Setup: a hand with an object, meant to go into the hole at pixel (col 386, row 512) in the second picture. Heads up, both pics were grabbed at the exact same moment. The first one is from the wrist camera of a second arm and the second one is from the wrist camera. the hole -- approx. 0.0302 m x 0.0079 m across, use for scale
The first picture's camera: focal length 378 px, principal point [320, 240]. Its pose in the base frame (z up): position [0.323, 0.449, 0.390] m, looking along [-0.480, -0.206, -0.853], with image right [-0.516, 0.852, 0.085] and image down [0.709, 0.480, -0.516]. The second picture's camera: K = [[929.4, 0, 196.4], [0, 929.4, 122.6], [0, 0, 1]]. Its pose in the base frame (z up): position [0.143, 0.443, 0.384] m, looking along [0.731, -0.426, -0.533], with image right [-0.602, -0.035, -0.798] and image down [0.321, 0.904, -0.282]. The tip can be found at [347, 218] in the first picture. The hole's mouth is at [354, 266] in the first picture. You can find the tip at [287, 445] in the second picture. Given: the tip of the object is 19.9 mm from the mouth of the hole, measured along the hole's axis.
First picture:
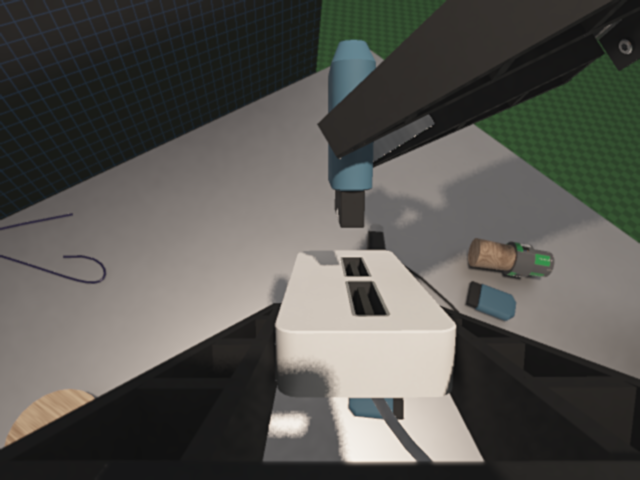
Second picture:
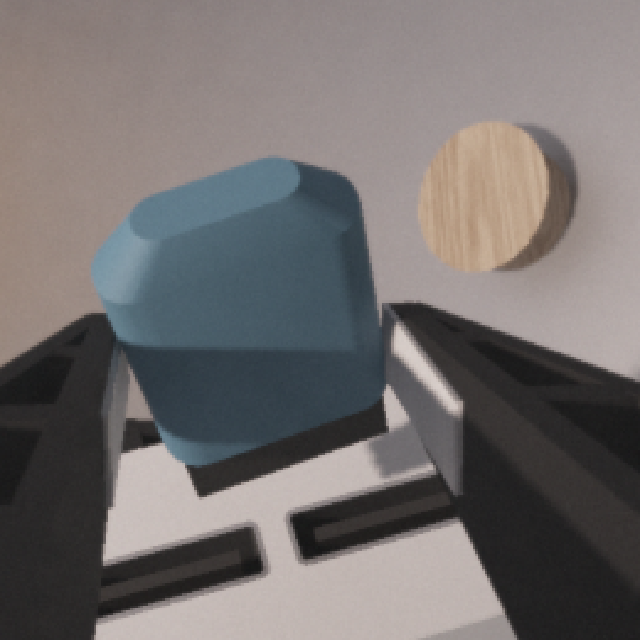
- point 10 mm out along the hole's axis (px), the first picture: [354, 240]
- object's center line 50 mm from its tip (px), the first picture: [350, 55]
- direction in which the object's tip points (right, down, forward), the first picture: [0.01, 0.97, 0.26]
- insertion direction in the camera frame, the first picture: [0.01, 0.99, 0.17]
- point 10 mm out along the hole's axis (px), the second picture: [385, 477]
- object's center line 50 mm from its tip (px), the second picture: [218, 209]
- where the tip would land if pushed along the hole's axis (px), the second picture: [296, 515]
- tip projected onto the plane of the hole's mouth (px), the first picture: [347, 275]

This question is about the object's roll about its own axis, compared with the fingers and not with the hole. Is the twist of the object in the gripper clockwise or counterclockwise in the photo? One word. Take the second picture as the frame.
counterclockwise

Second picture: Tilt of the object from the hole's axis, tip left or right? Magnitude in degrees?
right, 5 degrees

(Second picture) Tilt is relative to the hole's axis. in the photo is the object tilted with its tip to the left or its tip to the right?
right

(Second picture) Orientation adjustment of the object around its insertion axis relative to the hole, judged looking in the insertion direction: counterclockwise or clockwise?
clockwise

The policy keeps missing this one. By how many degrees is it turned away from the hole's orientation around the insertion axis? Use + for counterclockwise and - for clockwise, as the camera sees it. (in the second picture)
2°

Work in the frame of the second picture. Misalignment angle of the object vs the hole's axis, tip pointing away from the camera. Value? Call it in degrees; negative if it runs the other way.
1

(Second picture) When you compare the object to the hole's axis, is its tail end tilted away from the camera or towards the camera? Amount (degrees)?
towards, 1 degree
